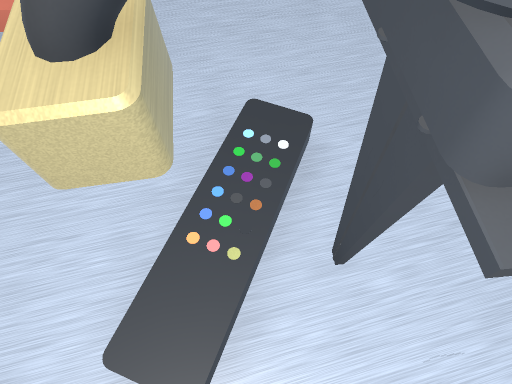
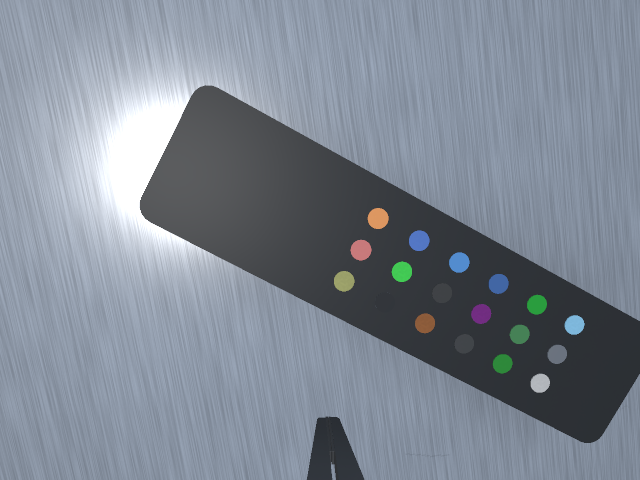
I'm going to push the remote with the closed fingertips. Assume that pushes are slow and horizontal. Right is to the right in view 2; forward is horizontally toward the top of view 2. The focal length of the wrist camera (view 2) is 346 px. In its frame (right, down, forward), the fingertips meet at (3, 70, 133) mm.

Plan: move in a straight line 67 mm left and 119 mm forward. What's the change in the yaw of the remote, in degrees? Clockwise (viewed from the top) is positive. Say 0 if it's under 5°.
12

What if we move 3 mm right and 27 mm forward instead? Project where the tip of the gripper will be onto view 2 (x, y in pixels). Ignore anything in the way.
(336, 353)
